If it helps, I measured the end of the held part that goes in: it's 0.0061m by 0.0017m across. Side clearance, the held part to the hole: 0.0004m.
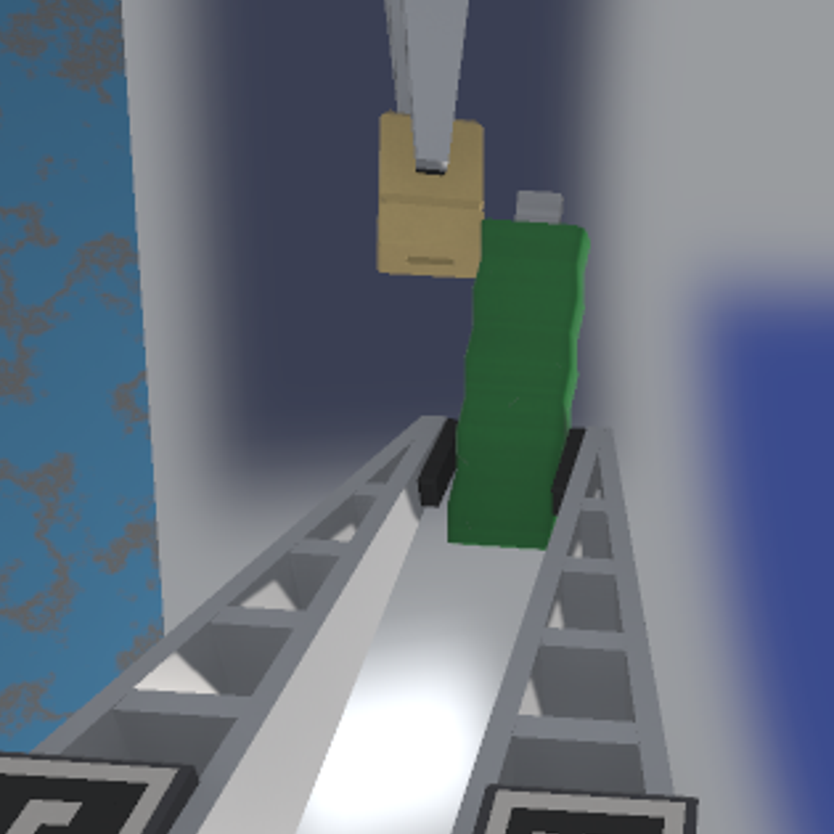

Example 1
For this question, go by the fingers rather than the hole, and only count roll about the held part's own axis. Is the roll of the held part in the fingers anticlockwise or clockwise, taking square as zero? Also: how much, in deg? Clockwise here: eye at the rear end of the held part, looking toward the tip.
Hard to tell from this view: somewhere between 18.0 deg clockwise and 10.0 deg anticlockwise. A closer look or another angle would help.
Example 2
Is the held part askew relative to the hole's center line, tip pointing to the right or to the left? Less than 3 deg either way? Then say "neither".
right
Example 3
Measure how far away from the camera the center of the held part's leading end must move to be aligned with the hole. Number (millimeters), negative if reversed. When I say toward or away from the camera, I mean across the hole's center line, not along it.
24
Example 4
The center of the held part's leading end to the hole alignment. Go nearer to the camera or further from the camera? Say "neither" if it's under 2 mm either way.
further
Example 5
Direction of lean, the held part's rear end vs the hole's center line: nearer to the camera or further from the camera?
further
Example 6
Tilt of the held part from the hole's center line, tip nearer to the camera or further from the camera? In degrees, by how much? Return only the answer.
nearer, 9.8 deg
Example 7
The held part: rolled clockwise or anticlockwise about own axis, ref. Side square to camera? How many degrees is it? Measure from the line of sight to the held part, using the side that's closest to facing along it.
Unclear from this view: probably between 1.0 deg clockwise and 27.0 deg anticlockwise. A closer look or another angle would help.
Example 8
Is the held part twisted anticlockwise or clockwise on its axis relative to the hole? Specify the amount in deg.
Hard to tell from this view: probably between 2.0 deg clockwise and 26.0 deg anticlockwise. I'd look again from closer, or from another side.
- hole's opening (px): [430, 261]
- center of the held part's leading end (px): [541, 193]
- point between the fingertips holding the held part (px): [518, 435]
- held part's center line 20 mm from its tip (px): [526, 332]
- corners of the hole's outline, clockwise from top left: [407, 256], [453, 259], [452, 266], [406, 263]
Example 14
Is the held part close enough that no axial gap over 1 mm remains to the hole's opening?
yes
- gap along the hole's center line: 1 mm
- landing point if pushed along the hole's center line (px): [541, 189]
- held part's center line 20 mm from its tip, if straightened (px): [545, 325]
